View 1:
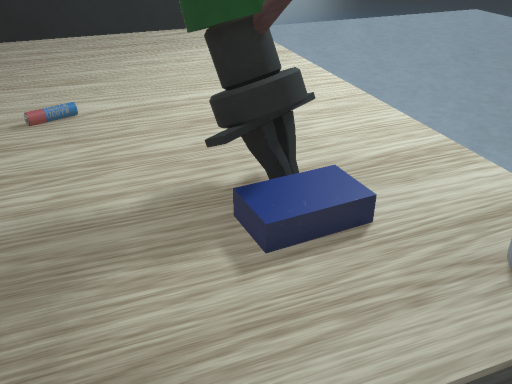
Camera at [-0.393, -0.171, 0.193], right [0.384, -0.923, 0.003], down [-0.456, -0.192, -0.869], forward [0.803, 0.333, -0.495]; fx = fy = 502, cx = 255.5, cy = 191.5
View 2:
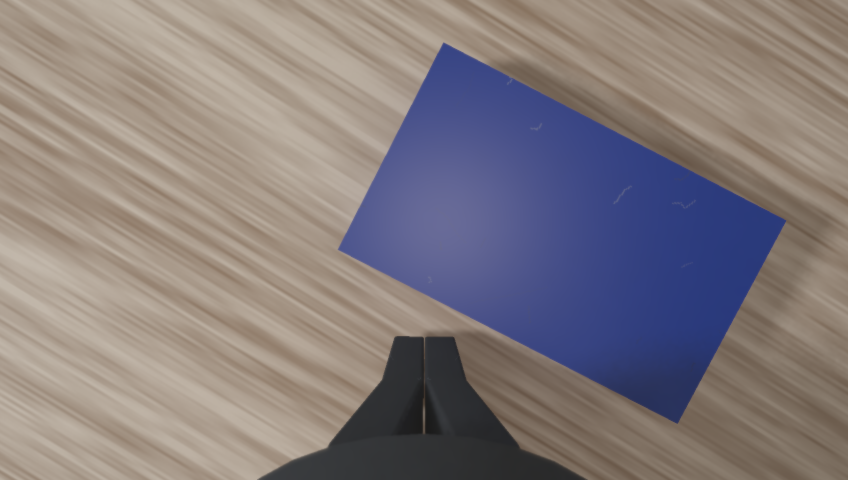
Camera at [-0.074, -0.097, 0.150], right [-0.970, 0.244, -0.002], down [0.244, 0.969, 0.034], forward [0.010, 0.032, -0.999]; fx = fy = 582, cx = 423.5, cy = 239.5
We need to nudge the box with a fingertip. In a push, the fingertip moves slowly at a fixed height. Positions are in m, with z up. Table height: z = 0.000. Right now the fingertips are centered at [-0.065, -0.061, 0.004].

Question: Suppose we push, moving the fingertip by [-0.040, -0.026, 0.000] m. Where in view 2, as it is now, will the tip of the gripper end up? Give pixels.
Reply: [553, 228]

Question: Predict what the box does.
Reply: It slides along with almost no turn.

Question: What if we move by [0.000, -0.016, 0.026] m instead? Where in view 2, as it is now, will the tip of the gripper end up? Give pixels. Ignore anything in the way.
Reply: [405, 322]

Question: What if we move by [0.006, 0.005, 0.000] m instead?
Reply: [404, 389]

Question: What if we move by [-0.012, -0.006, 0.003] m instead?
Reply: [466, 332]
